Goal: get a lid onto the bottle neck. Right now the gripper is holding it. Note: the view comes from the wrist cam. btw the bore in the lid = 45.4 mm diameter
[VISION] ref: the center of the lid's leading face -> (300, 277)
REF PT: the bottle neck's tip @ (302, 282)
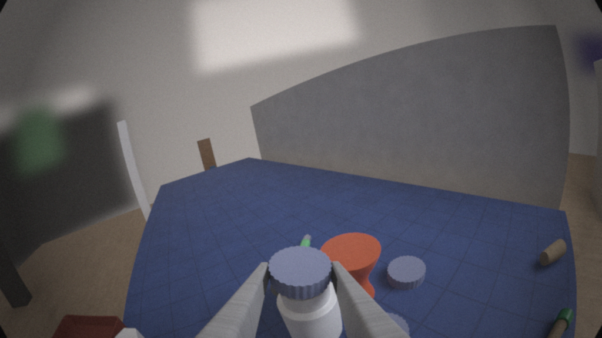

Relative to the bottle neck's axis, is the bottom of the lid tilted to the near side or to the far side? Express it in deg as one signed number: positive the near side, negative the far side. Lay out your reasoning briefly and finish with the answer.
Bottom at (300, 277)
10 mm back along its center line: (299, 268)
If it were straight, that would be at (297, 268)
The difference has a component of 0.4 px to the near side
At about 0.78 px/mm, that's 0.4 / 0.78 = 0.5 mm
Its top leans asin(0.5 / 10) = 3° that way, so its bottom points to the far side
Answer: -3

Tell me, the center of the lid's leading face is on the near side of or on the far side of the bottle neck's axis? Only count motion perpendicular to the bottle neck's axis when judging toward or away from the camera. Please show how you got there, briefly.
Bottom at (300, 277), bottle neck at (302, 282)
Gap along the axis ≈ 9.9 mm
Pushed straight on, it lands at (302, 285)
Its miss has a component of 2.1 px to the near side
Scale that way ≈ 0.78 px/mm
Offset = 2.1 / 0.78 = 2.7 mm
Answer: near side
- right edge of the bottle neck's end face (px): (326, 276)
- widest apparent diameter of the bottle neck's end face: 49 px
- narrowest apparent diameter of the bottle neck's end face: 33 px
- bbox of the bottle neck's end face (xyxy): [278, 267, 327, 301]
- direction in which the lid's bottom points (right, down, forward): [0.01, 0.96, 0.26]
